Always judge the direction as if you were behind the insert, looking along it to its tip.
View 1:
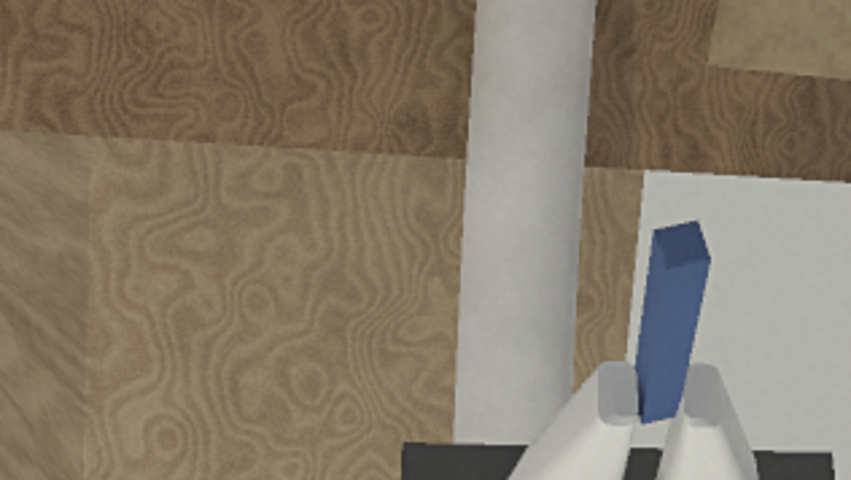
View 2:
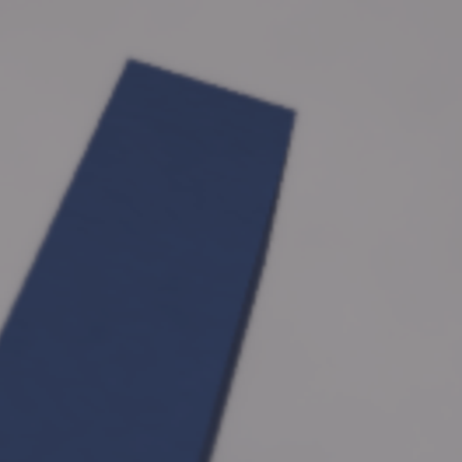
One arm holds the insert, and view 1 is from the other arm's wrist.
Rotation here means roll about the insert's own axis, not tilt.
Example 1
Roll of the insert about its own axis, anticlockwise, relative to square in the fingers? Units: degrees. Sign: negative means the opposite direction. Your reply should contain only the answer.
-14.3
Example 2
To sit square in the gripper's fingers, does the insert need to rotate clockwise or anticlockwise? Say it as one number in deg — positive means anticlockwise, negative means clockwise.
14.3
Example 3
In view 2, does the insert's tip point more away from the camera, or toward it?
away
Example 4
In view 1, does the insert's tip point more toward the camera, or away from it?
toward
